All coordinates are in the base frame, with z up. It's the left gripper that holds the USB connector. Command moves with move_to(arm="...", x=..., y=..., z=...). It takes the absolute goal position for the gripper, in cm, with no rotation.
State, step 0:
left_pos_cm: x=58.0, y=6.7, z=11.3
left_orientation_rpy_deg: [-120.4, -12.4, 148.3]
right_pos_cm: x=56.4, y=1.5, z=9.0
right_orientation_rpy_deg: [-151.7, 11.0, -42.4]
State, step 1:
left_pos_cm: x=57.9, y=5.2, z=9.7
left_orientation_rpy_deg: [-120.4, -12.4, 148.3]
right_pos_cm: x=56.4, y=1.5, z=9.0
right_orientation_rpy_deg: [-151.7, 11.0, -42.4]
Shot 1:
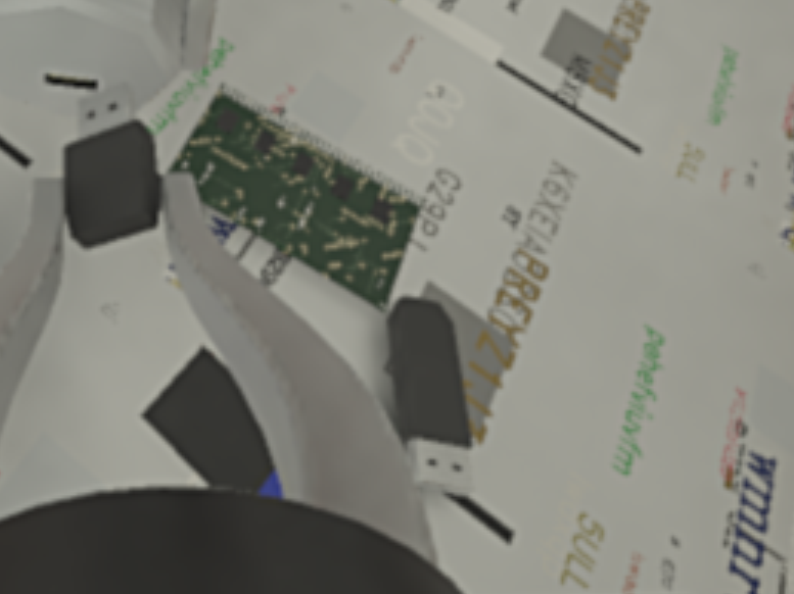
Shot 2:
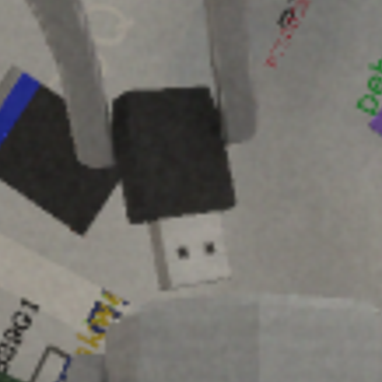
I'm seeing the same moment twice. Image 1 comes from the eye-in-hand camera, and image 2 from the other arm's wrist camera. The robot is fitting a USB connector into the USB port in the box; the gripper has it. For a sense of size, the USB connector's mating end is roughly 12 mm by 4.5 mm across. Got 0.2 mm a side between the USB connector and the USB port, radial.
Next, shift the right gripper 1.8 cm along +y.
move_to(arm="right", x=56.4, y=3.3, z=9.0)
